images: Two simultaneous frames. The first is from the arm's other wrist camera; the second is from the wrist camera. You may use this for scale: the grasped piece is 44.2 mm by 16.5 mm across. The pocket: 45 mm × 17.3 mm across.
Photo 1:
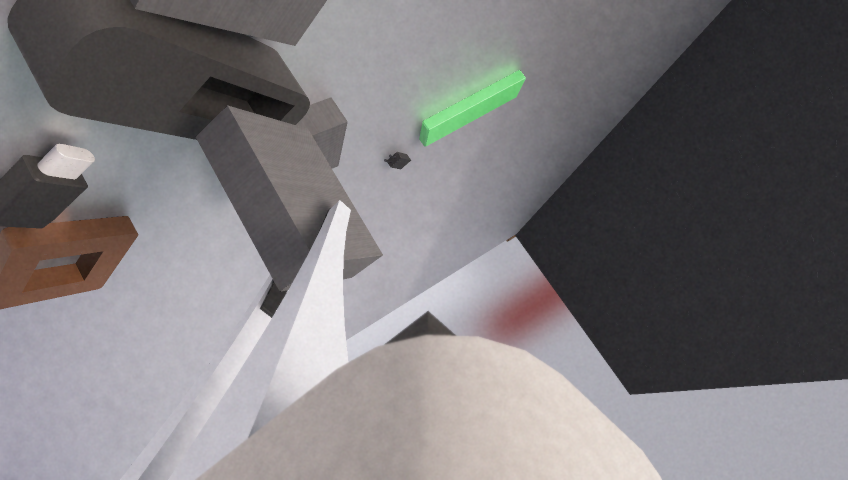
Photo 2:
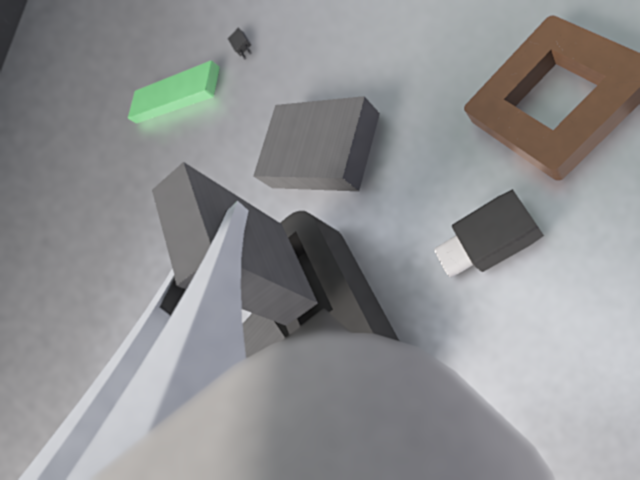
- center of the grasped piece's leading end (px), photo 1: (257, 132)
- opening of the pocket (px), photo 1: (242, 108)
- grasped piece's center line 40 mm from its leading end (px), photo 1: (308, 223)
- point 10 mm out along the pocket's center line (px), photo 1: (255, 129)
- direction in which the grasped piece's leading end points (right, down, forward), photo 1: [-0.52, -0.84, 0.18]
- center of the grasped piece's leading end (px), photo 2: (283, 272)
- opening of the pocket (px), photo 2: (299, 279)
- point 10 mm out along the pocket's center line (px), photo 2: (285, 273)
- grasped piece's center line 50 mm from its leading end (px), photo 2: (201, 230)
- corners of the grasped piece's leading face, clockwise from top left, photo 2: (254, 245), (281, 223), (317, 303), (286, 325)
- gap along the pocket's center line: 11 mm
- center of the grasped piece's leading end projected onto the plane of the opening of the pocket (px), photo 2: (299, 278)
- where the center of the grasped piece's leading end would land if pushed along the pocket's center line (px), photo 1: (242, 108)
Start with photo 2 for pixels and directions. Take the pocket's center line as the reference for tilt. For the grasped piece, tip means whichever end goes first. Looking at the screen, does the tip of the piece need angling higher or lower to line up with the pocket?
Higher
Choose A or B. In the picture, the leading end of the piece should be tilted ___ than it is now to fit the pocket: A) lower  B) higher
B
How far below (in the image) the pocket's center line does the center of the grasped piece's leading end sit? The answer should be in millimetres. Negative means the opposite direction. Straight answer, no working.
0
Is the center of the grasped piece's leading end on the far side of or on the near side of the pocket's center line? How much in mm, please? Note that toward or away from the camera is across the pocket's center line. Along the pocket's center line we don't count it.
0 mm
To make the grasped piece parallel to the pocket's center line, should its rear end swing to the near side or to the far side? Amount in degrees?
far side, 1°
